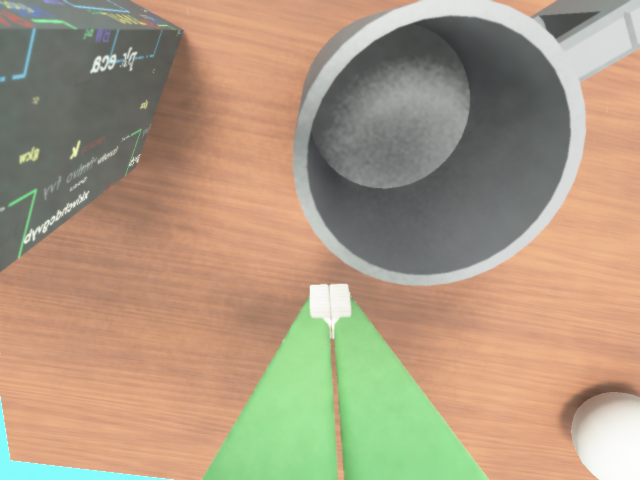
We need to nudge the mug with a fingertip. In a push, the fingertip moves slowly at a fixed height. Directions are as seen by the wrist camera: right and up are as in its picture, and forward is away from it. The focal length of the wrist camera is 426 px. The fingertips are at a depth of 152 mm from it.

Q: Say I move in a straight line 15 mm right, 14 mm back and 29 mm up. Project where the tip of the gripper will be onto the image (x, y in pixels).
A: [376, 208]

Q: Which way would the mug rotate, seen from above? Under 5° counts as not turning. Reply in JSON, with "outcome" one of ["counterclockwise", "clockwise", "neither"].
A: {"outcome": "neither"}
